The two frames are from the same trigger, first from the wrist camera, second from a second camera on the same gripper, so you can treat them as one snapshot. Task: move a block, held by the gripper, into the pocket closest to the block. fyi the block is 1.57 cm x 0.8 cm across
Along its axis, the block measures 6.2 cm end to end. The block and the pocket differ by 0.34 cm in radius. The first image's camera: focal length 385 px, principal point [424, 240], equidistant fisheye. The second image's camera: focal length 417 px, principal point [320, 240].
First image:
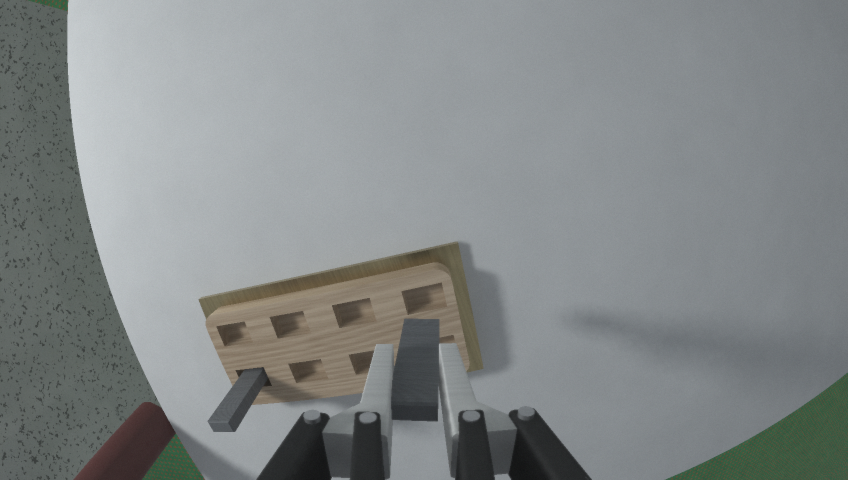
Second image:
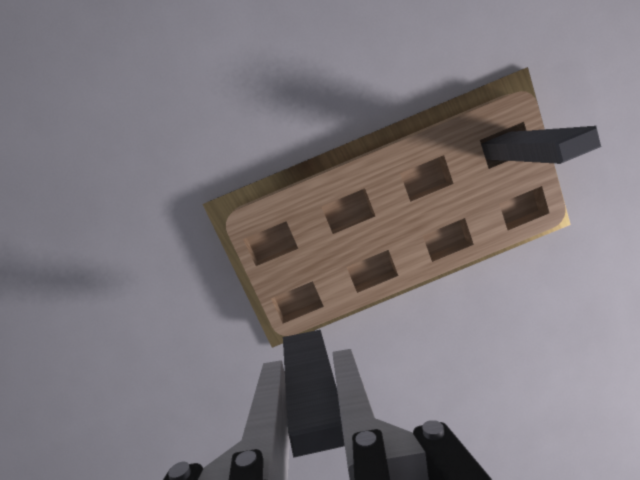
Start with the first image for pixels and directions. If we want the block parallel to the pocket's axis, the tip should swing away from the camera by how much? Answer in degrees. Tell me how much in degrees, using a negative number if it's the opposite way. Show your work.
If it were straight, the block would be seen about 26° from end-on
It's seen about 27° from end-on
Its back end leans 27 - 26 = 1° further from the camera, so its tip points nearer to the camera
Final answer: 1

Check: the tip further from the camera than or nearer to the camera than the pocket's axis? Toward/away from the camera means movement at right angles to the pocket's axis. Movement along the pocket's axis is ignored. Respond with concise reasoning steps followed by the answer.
The first image: tip at [422, 325], pocket at [424, 299]
The second image: tip at [303, 341], pocket at [297, 302]
Let g be the gap along the axis, d the offset away from the first image's camera, and s the offset to the right in the first image
s ≈ -1.3 mm
In the first image it looks 12.2 mm out along the axis: 0.38 g + 0.92 d + 0.01 s = 12.2
In the second image it looks 15.8 mm out along the axis: 0.36 g - 0.92 d + 0.13 s = 15.8
Solving: g = 38.1 mm, d = -2.5 mm
Final answer: nearer

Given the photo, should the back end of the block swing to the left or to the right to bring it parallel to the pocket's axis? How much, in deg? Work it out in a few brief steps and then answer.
Tip at [422, 325]
50 mm back along its center line: [415, 391]
If it were straight, that would be at [421, 390]
The difference has a component of 6.7 px to the left
At about 2.96 px/mm, that's 6.7 / 2.96 = 2.3 mm
Its back end leans asin(2.3 / 50) = 3° that way, so its tip points to the right
Final answer: right, 3°

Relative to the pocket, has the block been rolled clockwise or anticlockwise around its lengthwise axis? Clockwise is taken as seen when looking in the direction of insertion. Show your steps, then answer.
Across its tip, its midline runs from [406, 325] to [437, 326]
Matched to the pocket, that would run from [406, 328] to [437, 323]
So it's rolled about 13° clockwise
Final answer: clockwise

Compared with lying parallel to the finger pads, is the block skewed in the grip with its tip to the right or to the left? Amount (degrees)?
right, 4°

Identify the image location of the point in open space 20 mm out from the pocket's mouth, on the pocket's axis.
[424, 314]

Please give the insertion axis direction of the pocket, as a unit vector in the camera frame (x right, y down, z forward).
[0.00, -0.24, 0.97]

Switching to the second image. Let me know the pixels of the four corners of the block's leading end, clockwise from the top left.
[284, 337], [318, 330], [321, 344], [287, 351]

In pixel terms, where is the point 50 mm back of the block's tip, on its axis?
[315, 414]

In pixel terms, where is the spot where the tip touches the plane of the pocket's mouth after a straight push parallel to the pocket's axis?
[300, 306]

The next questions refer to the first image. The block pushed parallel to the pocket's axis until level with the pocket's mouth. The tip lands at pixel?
[422, 294]
